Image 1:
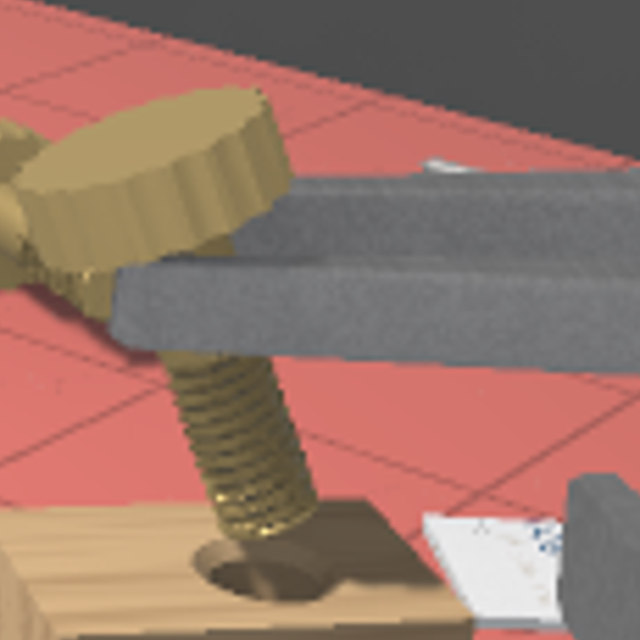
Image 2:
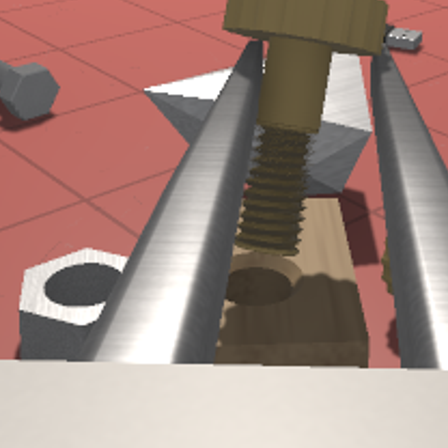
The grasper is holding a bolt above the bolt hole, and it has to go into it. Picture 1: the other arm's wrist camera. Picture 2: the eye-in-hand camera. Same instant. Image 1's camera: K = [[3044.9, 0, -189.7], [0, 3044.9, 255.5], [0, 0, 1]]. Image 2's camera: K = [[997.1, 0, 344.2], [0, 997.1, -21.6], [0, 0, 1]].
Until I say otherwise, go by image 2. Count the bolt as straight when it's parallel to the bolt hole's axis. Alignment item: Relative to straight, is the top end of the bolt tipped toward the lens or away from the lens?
The top end is tipped 23° away from the lens.
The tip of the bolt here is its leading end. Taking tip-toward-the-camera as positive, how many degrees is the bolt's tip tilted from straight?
23 degrees
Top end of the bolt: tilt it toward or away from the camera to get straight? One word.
toward
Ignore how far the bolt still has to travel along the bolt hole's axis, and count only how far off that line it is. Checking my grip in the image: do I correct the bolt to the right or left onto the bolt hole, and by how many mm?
Left, 1.6 mm
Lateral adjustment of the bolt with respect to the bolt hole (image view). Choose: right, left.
Left
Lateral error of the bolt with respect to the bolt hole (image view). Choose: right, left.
Right
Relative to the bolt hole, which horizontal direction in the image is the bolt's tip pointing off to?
Left
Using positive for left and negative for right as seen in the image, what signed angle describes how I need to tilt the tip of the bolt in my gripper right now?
-8°
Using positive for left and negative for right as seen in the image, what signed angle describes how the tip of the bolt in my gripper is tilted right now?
8°
